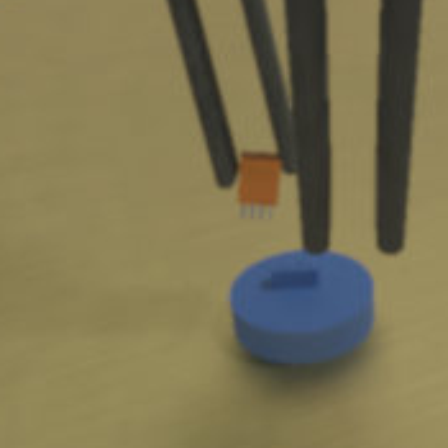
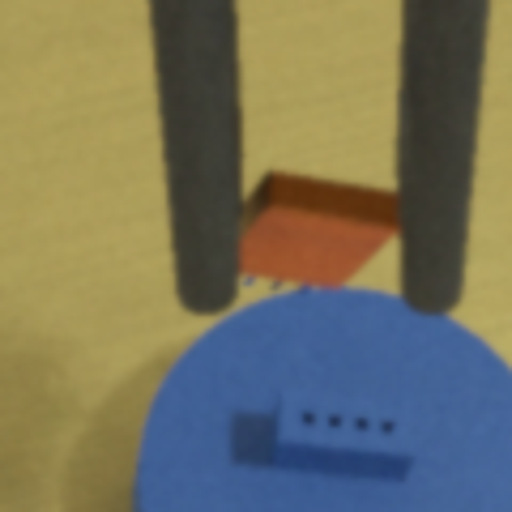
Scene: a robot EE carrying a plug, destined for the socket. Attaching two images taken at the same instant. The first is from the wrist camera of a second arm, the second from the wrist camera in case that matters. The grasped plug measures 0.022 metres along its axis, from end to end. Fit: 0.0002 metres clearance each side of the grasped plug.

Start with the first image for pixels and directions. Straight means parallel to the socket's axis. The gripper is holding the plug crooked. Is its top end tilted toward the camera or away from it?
toward

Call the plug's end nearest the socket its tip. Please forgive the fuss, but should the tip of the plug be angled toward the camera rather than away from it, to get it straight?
Yes

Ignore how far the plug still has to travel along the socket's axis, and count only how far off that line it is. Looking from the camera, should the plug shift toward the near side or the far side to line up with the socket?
Near side

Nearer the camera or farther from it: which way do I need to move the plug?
Nearer the camera.

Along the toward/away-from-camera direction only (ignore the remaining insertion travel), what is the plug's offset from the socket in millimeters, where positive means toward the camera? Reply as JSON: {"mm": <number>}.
{"mm": -8.2}

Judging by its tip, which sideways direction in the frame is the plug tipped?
Left

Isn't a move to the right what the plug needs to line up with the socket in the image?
Yes
